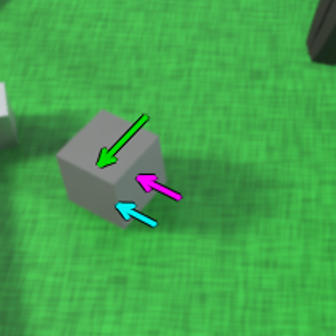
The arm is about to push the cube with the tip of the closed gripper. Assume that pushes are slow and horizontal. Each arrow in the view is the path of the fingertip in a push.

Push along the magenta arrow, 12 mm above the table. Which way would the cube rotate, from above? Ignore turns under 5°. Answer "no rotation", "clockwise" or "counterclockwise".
counterclockwise
